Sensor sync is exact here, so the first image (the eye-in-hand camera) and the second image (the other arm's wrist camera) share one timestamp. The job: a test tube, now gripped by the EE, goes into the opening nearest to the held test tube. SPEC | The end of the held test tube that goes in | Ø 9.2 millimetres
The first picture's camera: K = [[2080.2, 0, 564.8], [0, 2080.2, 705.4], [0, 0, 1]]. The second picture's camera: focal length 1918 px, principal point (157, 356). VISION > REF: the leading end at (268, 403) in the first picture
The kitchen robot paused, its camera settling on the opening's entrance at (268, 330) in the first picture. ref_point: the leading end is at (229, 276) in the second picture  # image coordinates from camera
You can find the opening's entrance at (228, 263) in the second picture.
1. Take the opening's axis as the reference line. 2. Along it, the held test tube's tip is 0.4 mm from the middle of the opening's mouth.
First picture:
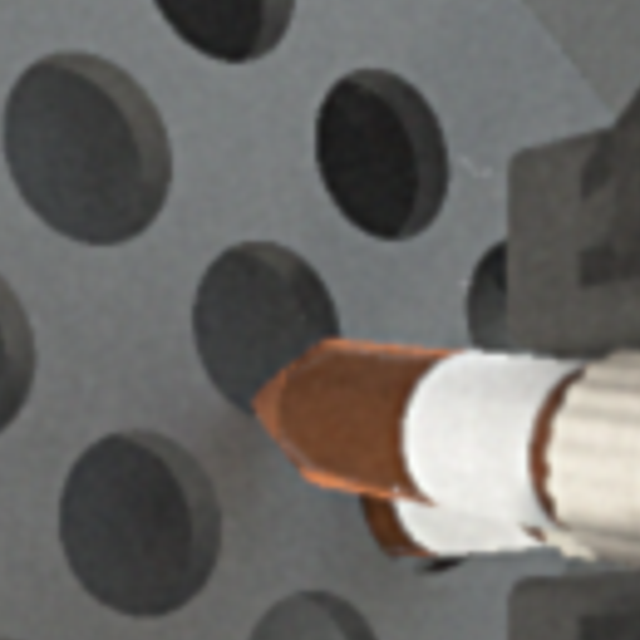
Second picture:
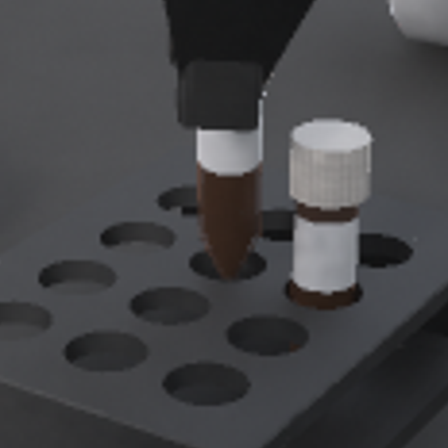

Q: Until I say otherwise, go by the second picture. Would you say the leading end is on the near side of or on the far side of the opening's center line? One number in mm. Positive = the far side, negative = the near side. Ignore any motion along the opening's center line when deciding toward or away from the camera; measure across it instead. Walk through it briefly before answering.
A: The second picture: leading end at (229, 276), opening at (228, 263)
The first picture: leading end at (268, 403), opening at (268, 330)
Let g be the gap along the axis, d the offset away from the second picture's camera, and s the offset to the right in the second picture
s ≈ 0.2 mm
In the second picture it looks -1.9 mm out along the axis: 0.89 g + 0.45 d = -1.9
In the first picture it looks 4.6 mm across the axis (down is positive): -0.92 d + 0.39 s = 4.6
Solving: g = 0.4 mm, d = -4.9 mm
Answer: -4.9
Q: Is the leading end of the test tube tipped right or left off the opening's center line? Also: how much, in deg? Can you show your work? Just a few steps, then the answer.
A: Leading end at (229, 276)
20 mm back along its center line: (229, 167)
If it were straight, that would be at (232, 154)
The difference has a component of 2.2 px left
At about 6.9 px/mm, that's 2.2 / 6.9 = 0.3 mm
Its back end leans asin(0.3 / 20) = 1° that way, so its leading end points right
Answer: right, 1 degree
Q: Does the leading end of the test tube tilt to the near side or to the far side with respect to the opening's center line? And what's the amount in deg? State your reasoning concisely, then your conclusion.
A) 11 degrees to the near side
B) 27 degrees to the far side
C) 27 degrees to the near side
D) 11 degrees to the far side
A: If it were straight, the test tube would be seen about 63° from end-on
It's seen about 52° from end-on
Its back end leans 63 - 52 = 11° to the near side, so its leading end points to the far side
Answer: D
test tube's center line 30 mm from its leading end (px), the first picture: (558, 446)
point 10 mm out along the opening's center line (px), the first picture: (360, 309)
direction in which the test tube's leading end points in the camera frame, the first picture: [-0.64, -0.19, 0.74]
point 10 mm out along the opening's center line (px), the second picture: (229, 204)
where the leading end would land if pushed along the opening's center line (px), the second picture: (228, 278)
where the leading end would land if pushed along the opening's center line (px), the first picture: (265, 404)
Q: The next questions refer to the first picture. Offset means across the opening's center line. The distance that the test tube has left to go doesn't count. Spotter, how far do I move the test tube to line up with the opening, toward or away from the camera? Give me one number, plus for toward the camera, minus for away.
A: -1.6 mm
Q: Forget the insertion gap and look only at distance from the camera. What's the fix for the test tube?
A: Move it away from the camera.
